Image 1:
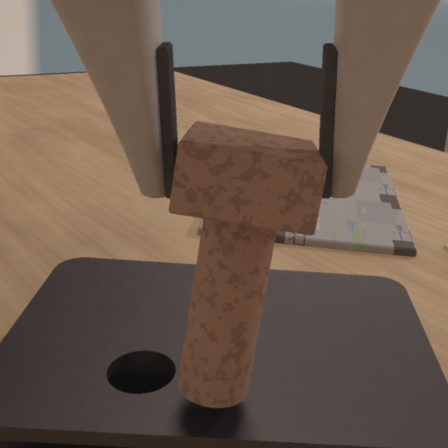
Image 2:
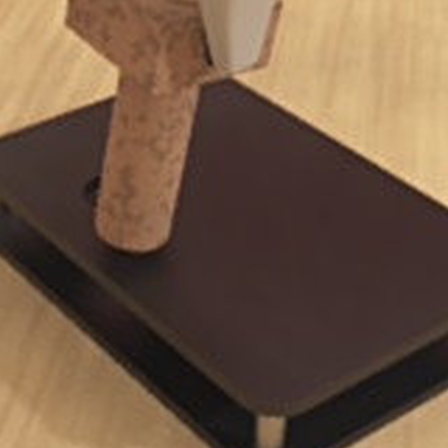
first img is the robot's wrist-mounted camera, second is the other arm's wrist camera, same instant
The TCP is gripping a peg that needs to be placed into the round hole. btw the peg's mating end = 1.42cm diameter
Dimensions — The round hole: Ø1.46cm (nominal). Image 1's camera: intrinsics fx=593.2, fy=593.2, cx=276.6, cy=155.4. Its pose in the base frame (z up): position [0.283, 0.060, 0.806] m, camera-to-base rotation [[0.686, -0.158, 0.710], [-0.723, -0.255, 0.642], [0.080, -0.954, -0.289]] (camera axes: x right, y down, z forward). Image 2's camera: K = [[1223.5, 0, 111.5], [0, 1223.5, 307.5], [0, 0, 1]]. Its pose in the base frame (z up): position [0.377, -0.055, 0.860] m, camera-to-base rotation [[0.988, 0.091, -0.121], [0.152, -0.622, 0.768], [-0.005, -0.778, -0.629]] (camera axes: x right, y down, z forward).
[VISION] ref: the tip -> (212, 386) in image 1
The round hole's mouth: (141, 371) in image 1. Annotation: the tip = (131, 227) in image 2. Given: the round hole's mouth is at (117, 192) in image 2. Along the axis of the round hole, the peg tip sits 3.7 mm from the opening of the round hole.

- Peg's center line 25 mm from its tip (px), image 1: (232, 270)
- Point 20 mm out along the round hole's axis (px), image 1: (143, 288)
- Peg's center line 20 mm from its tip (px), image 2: (148, 138)
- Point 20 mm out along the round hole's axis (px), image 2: (117, 105)
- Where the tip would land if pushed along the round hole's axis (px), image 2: (131, 243)
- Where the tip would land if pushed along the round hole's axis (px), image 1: (212, 401)
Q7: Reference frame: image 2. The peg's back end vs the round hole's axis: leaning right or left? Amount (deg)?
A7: 8.2 deg right
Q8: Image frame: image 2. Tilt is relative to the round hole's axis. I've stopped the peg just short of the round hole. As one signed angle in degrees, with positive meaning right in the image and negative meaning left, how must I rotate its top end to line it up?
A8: -8.2°
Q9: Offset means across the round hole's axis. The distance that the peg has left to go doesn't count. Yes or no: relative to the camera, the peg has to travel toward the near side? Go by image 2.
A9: No
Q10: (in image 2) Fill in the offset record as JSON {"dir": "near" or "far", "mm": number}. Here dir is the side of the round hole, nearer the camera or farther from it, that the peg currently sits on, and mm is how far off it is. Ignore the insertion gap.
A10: {"dir": "near", "mm": 17.6}
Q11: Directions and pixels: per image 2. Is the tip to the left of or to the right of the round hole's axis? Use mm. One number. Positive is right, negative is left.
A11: +2.8
